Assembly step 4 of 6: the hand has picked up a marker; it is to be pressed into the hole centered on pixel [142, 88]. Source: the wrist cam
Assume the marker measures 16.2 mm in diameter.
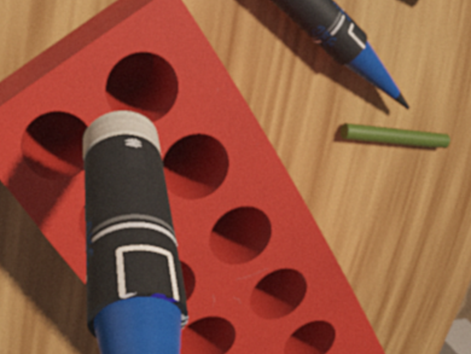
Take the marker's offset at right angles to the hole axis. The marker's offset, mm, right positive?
-9.1 mm
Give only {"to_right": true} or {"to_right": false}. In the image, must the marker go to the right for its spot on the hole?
{"to_right": true}
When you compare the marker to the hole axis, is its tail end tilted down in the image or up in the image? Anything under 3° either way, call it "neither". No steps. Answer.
Down
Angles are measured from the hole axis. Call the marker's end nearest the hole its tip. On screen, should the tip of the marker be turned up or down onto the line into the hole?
down
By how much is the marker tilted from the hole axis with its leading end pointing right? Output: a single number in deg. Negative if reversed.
1.6
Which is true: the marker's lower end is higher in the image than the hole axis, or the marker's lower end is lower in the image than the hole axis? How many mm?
Lower, 4.8 mm
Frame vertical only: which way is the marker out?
Toward the bottom
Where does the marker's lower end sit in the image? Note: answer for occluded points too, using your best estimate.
(120, 138)
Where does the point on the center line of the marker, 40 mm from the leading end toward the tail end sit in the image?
(134, 288)
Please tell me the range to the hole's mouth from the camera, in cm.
15.2 cm
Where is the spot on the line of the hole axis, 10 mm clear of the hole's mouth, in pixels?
(148, 96)
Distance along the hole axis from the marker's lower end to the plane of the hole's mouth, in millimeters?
Hard to tell from nearly end-on: roughly 21 to 38 mm. A look from the side would settle it.
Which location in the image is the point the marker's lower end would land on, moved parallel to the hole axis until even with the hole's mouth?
(108, 106)
